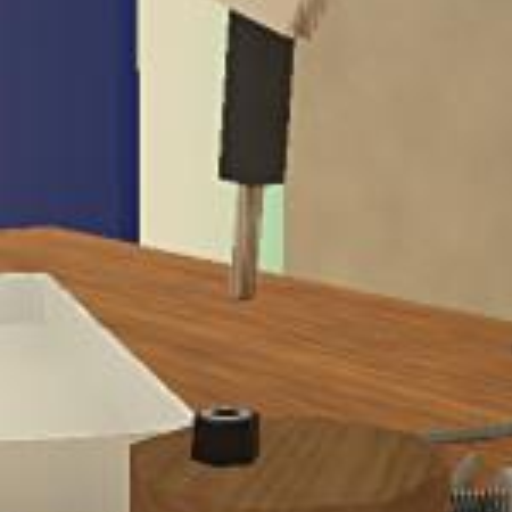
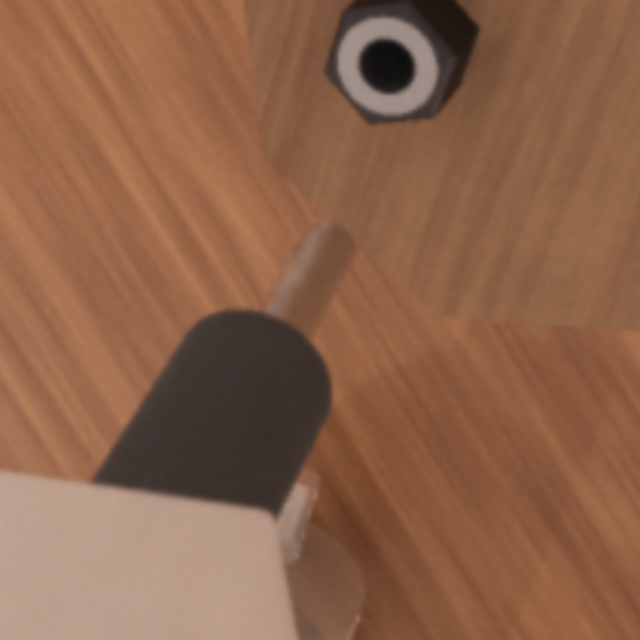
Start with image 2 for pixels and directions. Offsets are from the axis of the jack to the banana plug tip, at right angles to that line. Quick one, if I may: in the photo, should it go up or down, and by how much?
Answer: Up, 5.9 mm
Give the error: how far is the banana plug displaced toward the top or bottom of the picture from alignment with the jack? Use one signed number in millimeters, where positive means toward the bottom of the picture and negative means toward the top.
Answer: +5.9 mm
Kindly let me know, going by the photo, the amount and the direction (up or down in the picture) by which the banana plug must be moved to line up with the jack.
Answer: Up, 5.9 mm
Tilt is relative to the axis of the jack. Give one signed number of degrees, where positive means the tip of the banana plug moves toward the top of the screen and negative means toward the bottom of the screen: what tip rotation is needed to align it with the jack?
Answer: -3
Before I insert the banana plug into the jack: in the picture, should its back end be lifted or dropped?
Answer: Lifted
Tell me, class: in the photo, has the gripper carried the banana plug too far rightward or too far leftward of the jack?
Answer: It has carried it too far rightward.
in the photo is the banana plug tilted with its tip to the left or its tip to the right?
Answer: left
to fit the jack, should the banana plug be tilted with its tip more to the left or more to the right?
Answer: right
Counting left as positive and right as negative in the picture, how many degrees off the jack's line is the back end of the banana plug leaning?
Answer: -4°
